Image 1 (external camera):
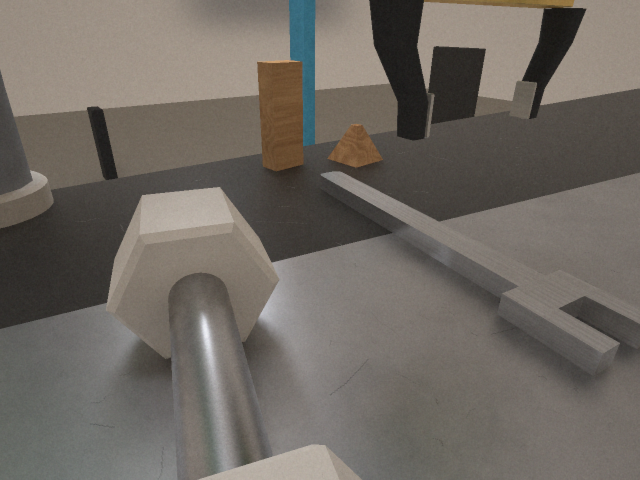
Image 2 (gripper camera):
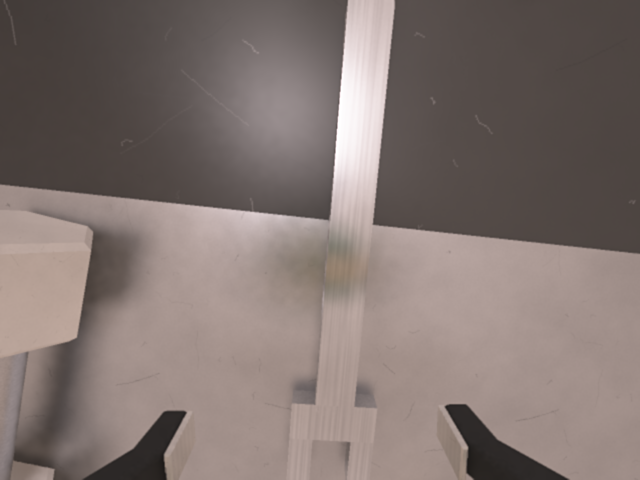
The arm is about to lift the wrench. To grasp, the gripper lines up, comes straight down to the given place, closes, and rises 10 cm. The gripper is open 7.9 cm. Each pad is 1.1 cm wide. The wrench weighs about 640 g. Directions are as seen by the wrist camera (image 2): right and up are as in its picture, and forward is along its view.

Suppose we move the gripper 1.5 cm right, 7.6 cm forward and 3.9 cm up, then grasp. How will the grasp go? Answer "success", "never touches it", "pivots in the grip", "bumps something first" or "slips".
success
